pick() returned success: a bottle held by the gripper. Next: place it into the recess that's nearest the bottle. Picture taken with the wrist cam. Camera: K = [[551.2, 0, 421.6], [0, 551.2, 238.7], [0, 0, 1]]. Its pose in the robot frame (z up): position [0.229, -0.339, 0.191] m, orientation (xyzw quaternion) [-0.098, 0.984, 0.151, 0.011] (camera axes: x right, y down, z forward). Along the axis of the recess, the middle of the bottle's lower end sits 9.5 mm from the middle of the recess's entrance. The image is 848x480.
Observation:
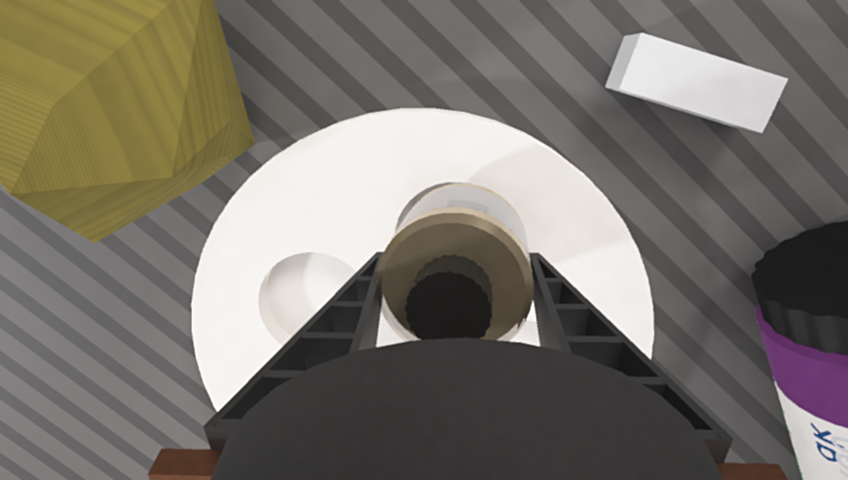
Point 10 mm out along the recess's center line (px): x=454, y=251

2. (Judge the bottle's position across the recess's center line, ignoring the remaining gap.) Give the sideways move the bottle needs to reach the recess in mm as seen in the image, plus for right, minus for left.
-3 mm

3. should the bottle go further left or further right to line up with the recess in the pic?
further left
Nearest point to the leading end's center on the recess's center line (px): x=454, y=250
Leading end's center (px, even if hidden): x=463, y=244
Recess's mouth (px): x=454, y=241

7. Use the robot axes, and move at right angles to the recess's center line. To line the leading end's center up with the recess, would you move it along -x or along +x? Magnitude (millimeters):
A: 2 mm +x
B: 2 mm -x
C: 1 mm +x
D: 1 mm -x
A

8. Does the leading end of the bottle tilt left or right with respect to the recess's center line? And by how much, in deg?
Right, 4.9°

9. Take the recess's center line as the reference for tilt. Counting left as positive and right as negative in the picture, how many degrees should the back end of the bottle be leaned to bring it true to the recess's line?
-4.9°

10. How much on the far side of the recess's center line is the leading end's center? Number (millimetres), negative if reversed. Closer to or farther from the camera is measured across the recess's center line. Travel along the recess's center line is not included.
-2
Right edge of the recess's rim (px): x=515, y=239
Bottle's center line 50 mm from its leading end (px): x=449, y=308
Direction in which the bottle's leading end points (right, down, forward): [0.14, -0.29, 0.95]

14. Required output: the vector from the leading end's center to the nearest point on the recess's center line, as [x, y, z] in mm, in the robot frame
[2.2, 2.7, 0.0]

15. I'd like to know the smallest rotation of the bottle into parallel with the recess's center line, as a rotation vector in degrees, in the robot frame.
[1, -5, 0]

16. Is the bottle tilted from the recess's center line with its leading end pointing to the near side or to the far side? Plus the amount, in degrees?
Far side, 0.6°
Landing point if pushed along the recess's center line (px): x=462, y=235
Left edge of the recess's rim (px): x=393, y=244
